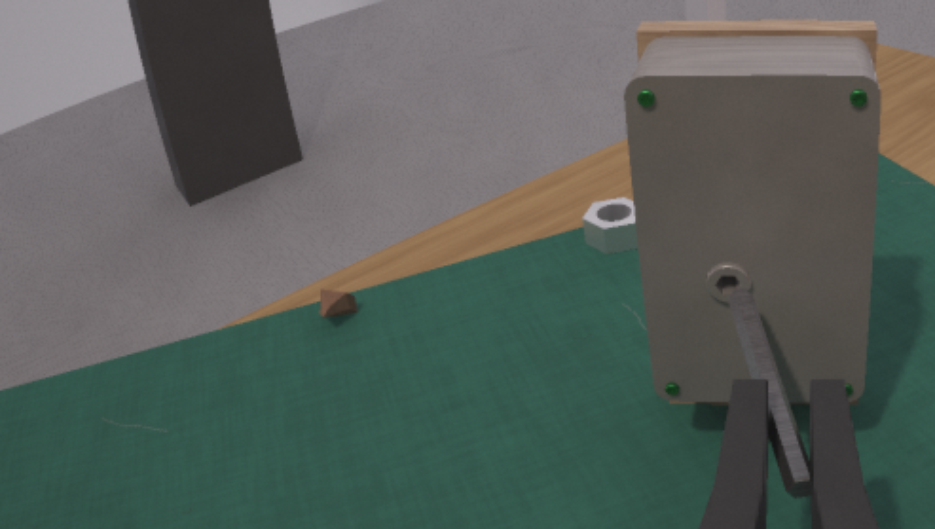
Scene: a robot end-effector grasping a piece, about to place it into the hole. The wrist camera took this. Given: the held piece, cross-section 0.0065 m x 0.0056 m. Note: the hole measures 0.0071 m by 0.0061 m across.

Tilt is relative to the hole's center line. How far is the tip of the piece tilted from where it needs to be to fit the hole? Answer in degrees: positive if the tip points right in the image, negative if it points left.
-13°
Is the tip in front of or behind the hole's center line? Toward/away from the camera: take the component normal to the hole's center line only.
In front
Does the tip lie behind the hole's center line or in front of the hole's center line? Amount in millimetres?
In front, 2 mm
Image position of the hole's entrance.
(728, 285)
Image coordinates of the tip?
(740, 297)
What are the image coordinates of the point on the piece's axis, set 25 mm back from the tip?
(759, 357)
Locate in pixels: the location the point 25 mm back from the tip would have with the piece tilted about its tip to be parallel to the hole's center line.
(735, 358)
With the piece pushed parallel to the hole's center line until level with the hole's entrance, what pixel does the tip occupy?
(741, 280)
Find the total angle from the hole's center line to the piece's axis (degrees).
13 degrees
